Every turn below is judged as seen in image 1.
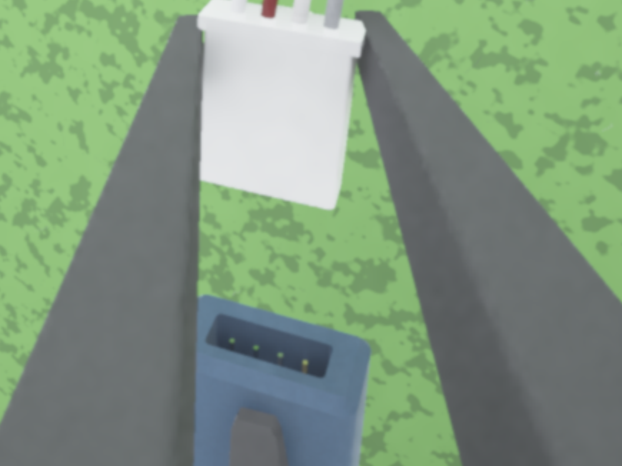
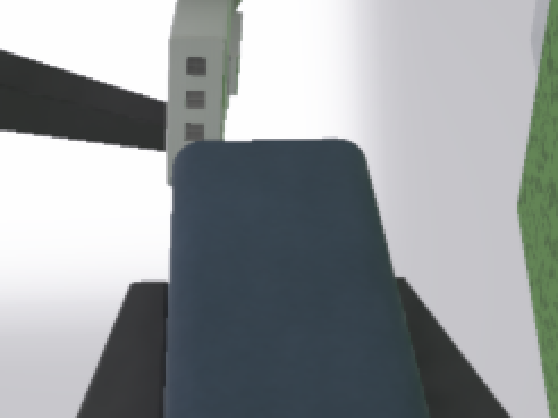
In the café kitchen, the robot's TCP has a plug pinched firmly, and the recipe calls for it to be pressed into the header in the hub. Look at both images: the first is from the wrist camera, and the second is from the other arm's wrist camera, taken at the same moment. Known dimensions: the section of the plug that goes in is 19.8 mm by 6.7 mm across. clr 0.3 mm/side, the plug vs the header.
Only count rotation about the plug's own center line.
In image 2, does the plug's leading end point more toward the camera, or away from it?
Toward

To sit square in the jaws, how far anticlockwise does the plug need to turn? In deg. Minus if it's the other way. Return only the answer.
16.5
